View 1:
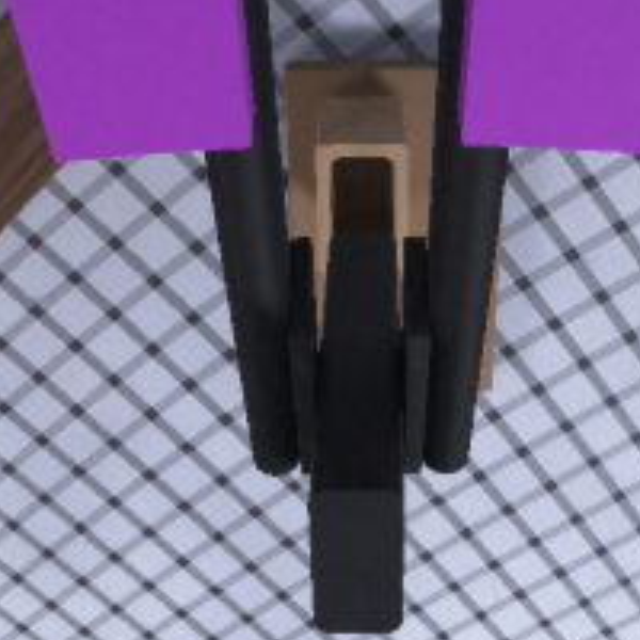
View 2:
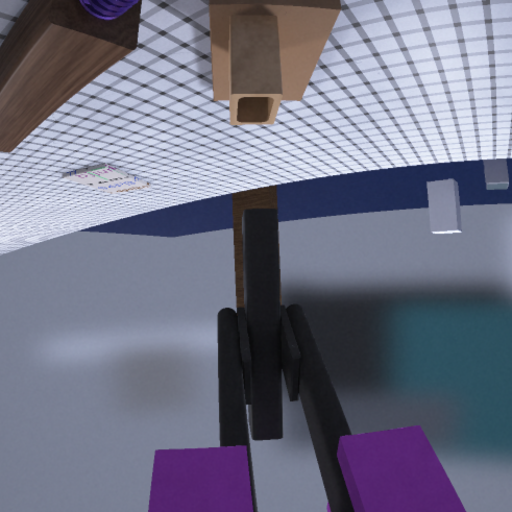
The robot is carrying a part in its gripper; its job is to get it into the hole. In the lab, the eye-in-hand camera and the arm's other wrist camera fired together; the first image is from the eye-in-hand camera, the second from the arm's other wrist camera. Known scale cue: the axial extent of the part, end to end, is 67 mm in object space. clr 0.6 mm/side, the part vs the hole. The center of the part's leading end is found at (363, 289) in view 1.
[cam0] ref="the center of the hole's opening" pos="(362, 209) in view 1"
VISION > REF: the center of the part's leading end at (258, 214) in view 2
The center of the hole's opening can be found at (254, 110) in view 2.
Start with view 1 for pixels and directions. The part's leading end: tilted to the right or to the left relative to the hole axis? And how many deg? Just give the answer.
right, 1°
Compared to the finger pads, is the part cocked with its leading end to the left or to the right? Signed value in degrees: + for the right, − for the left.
+1
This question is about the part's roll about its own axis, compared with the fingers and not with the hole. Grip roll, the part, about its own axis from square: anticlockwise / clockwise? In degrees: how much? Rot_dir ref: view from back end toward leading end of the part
0°
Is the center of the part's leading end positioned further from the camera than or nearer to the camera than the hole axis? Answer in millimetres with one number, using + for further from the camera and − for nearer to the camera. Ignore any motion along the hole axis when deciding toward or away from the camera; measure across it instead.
-1
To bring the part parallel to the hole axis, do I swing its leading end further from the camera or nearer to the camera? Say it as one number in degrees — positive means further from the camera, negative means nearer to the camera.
0
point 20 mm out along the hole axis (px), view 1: (362, 253)
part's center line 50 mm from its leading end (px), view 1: (359, 472)
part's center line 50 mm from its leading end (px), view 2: (263, 376)
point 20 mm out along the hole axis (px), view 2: (256, 167)
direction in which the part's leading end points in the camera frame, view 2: [-0.03, -1.00, -0.08]
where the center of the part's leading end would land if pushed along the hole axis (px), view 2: (254, 109)
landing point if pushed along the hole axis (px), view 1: (363, 207)
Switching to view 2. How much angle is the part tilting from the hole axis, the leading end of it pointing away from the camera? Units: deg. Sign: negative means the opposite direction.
0
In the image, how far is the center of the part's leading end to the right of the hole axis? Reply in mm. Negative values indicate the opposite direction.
0
